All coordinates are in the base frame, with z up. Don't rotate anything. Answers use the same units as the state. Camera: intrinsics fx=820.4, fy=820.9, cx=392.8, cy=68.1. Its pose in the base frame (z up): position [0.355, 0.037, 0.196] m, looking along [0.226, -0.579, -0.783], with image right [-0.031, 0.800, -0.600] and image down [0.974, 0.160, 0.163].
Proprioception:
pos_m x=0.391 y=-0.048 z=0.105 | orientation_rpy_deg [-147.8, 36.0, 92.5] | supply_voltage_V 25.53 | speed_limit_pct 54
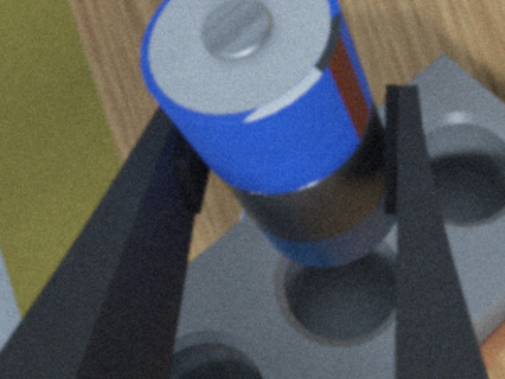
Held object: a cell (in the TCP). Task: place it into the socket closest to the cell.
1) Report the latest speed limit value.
54%

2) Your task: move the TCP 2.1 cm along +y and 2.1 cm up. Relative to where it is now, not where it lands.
x=0.000 y=0.021 z=0.021
